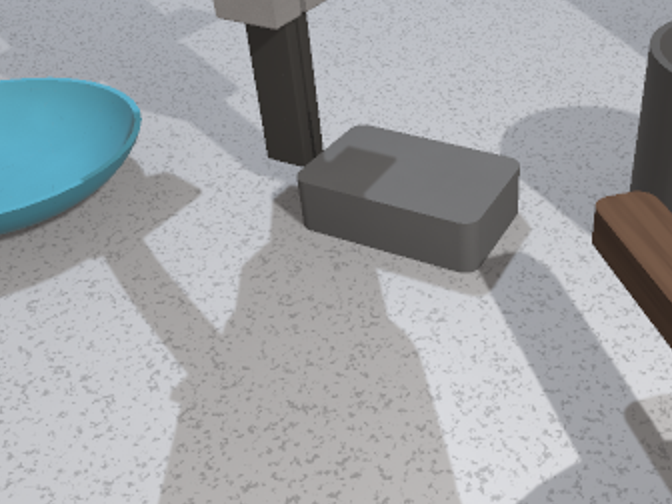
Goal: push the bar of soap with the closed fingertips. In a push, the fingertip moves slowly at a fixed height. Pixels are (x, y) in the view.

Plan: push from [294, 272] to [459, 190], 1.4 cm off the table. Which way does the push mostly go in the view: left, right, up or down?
right

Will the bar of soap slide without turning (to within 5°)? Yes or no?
No
